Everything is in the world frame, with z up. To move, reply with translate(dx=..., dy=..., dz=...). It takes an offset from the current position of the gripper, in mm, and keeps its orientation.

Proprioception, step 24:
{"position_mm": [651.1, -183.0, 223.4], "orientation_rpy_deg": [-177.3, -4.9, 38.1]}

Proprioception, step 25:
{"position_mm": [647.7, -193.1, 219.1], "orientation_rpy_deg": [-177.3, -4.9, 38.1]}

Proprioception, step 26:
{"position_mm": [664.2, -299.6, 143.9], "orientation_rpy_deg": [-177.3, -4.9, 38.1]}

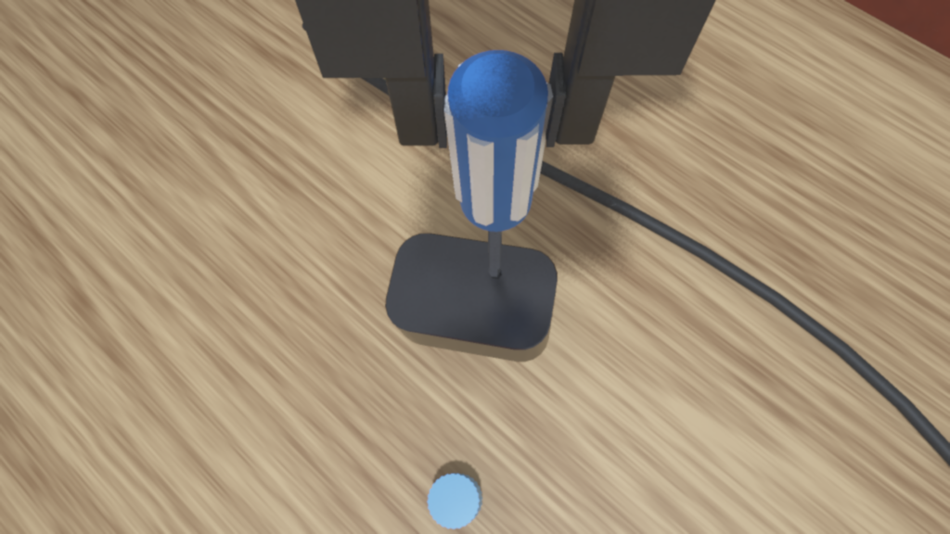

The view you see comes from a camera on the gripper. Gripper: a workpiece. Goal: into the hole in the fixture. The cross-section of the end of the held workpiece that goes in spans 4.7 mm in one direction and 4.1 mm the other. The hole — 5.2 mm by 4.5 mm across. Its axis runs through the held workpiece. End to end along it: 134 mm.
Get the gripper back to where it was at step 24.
translate(dx=-13.1, dy=116.6, dz=79.5)

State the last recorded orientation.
[-177.3, -4.9, 38.1]
